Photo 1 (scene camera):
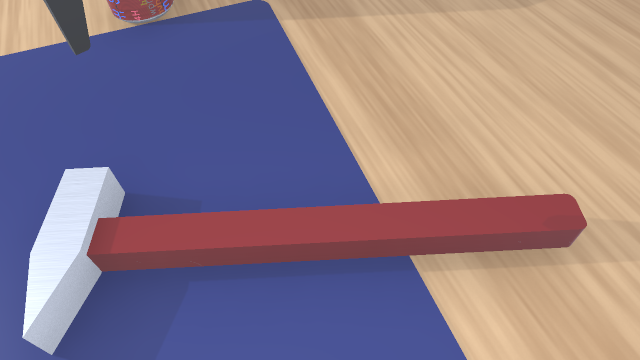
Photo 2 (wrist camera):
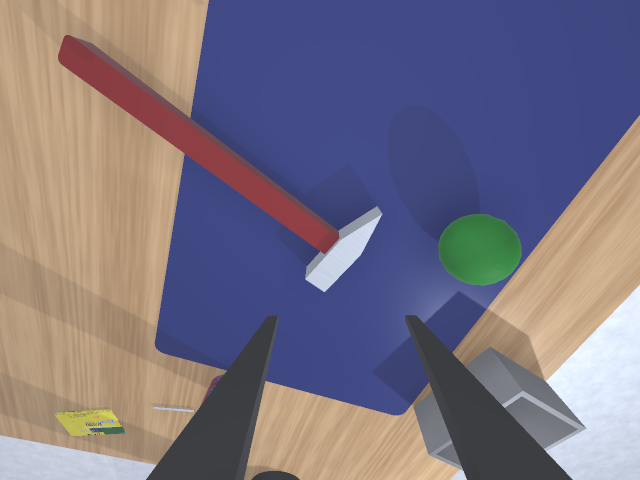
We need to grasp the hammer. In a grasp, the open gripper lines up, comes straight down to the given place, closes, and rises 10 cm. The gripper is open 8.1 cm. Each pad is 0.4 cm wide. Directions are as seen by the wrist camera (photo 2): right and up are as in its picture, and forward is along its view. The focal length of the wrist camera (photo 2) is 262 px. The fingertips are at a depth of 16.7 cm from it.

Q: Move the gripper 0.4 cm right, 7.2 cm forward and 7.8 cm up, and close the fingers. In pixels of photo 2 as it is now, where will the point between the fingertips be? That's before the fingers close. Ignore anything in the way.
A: (339, 209)

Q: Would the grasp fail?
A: Yes.

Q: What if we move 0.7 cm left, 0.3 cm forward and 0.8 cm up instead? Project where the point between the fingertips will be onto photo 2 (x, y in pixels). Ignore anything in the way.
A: (329, 303)

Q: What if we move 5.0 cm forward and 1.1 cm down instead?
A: (336, 313)

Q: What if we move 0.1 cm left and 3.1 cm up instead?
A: (339, 268)

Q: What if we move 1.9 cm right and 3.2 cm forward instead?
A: (363, 304)

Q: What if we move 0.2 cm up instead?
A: (341, 314)

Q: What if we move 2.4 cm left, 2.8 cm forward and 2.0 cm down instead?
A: (306, 332)

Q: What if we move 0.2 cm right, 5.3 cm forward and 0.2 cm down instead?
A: (338, 301)

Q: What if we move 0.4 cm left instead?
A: (334, 317)
